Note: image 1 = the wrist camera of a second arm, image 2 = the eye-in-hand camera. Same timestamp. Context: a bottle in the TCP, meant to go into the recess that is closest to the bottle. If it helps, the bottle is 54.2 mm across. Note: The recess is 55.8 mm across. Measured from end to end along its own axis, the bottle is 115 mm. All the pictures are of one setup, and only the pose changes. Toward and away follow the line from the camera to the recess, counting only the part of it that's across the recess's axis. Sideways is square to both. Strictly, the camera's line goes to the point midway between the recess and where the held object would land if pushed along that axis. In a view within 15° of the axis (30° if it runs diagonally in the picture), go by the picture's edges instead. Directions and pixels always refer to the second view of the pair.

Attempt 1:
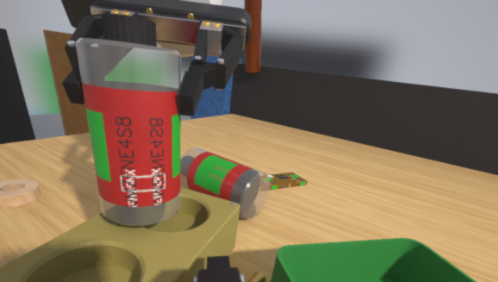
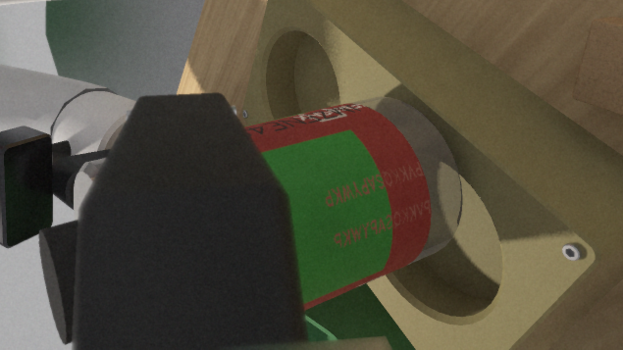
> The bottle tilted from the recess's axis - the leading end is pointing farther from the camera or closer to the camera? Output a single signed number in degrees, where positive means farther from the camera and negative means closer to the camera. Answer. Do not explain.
1
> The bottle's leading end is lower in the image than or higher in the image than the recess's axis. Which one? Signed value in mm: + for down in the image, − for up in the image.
-21.1
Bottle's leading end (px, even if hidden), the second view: (396, 174)
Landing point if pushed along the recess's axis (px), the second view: (406, 170)

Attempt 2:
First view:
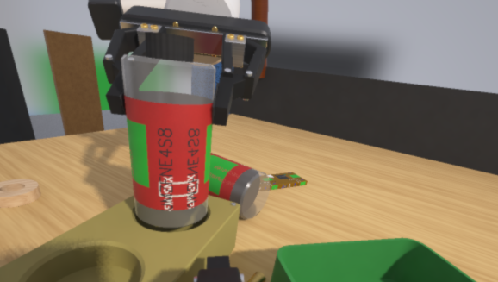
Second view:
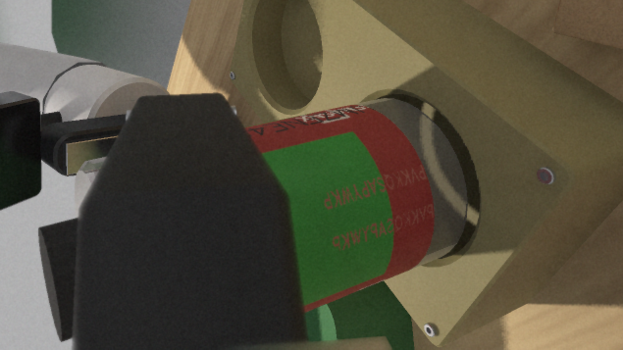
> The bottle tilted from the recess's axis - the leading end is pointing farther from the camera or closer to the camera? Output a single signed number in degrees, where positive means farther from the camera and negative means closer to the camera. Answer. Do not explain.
0
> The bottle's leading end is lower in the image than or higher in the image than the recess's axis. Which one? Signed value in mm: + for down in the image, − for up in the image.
0.0
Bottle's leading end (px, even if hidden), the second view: (401, 177)
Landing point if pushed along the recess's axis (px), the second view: (401, 176)

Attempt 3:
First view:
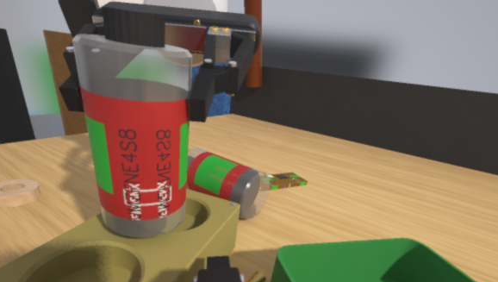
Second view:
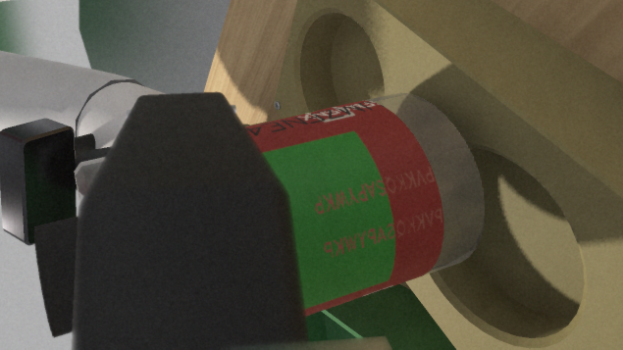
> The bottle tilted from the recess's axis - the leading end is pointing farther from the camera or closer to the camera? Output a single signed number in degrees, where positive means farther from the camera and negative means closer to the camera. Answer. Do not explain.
-5
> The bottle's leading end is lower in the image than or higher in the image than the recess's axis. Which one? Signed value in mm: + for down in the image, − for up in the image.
-23.5
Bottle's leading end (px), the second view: (421, 176)
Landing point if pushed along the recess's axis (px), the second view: (436, 171)

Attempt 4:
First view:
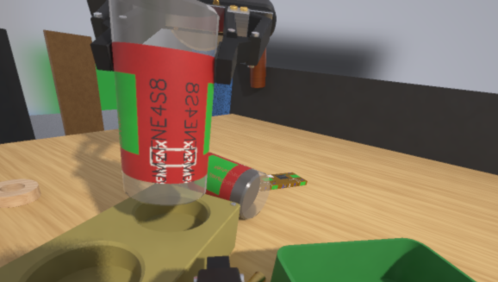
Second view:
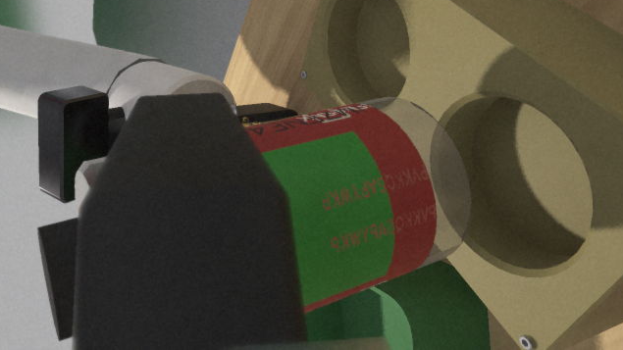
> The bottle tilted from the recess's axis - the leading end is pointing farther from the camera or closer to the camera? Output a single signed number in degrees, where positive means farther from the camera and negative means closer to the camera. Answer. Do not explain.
2
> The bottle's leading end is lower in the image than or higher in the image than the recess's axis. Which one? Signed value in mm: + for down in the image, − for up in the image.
-9.2
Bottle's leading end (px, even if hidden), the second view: (406, 176)
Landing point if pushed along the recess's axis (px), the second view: (462, 162)

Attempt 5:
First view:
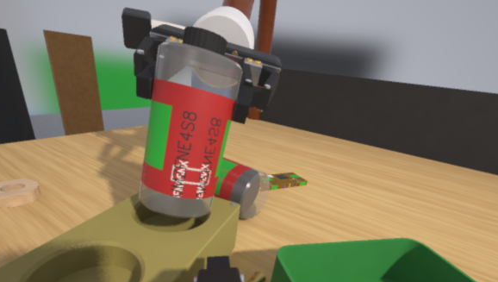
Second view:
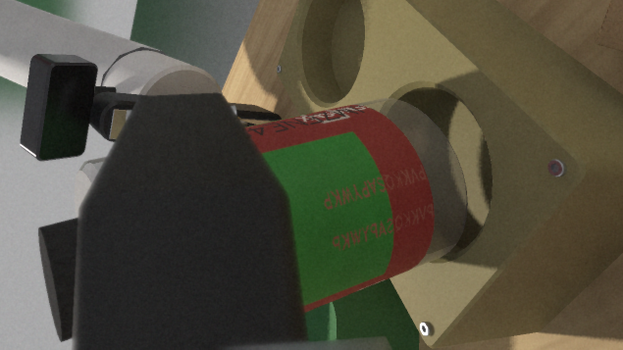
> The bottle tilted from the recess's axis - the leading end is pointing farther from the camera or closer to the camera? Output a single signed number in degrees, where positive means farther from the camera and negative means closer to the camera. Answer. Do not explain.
5
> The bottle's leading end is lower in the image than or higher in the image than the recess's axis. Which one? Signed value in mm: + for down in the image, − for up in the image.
2.2
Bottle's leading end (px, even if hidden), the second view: (401, 177)
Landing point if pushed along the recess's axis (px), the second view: (417, 176)

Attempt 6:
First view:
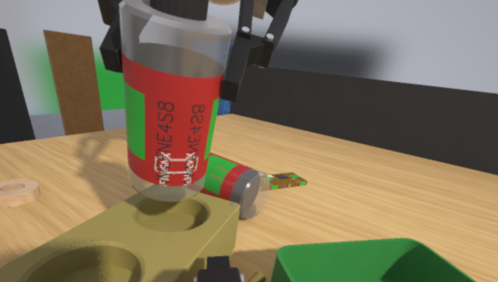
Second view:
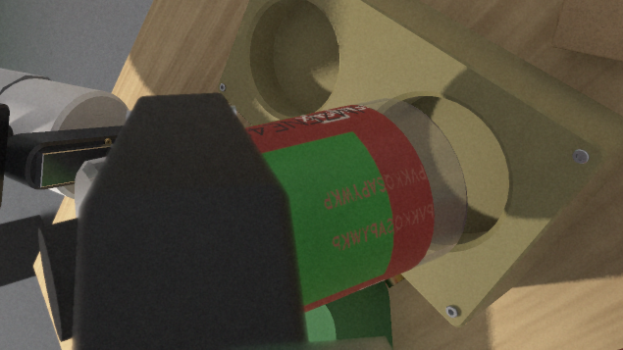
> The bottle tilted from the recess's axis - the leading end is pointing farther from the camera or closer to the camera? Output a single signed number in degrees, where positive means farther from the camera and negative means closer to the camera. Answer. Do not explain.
-14
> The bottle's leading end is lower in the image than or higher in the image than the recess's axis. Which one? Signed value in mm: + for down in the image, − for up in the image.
-0.9
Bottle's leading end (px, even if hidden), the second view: (401, 177)
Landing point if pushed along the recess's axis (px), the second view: (438, 164)
